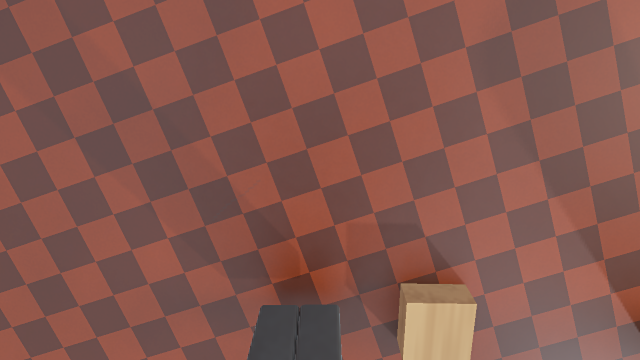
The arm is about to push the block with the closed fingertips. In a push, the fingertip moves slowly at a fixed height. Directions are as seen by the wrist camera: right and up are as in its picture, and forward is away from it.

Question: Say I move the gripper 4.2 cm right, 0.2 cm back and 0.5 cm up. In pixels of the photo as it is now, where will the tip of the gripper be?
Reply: (429, 305)

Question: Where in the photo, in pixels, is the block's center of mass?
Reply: (434, 322)

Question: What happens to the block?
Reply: It slides, and turns clockwise by about 45° (seen from above).
